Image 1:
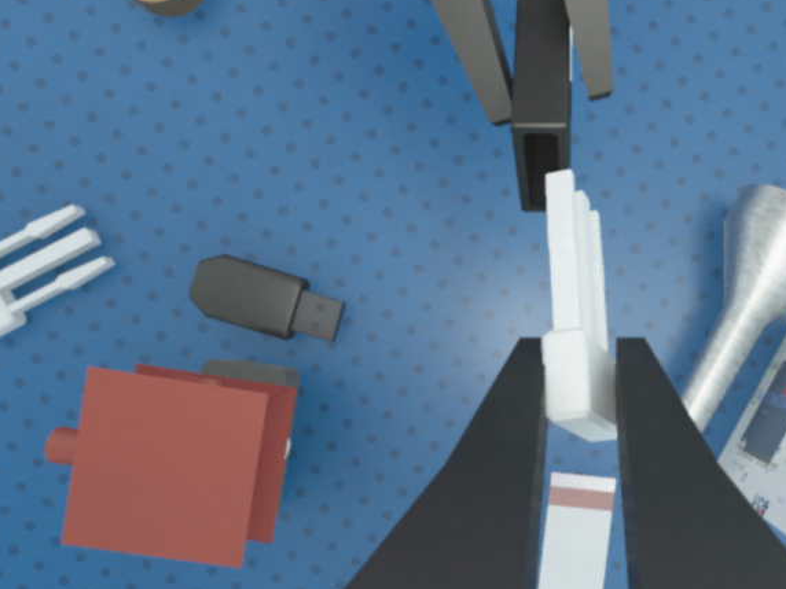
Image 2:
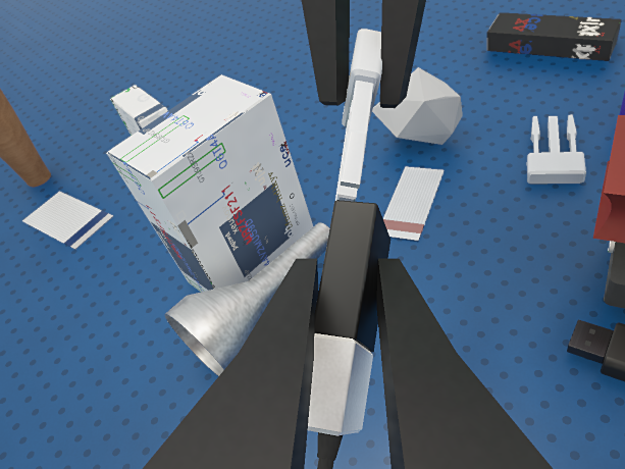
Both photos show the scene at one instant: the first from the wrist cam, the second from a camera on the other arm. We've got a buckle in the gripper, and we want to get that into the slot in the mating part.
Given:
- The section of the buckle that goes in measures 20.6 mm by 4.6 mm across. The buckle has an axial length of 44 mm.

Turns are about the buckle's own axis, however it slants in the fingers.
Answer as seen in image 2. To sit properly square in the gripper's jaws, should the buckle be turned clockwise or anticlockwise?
anticlockwise

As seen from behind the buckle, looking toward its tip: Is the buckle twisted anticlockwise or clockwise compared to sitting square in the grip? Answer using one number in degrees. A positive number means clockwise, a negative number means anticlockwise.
-17

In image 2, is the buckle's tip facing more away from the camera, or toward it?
toward

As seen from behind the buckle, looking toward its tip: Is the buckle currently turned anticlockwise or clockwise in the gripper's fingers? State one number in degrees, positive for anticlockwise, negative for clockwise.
17

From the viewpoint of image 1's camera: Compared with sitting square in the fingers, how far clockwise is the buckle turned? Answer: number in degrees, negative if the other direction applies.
-17
